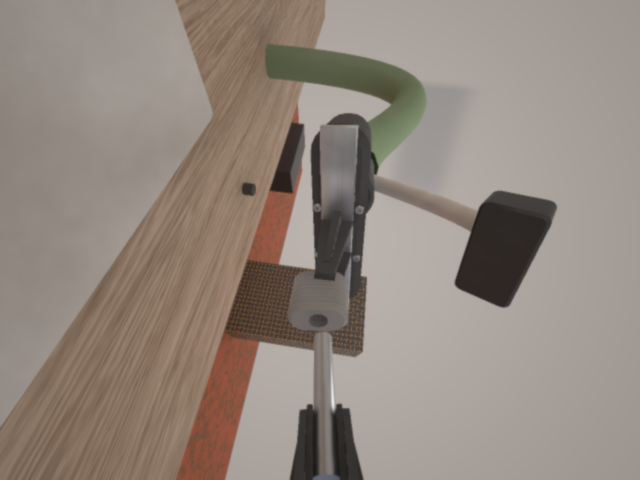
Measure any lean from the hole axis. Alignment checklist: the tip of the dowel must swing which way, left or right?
right
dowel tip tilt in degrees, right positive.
-3
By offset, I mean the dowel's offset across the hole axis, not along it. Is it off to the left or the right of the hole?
right
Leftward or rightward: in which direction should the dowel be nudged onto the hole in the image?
Leftward
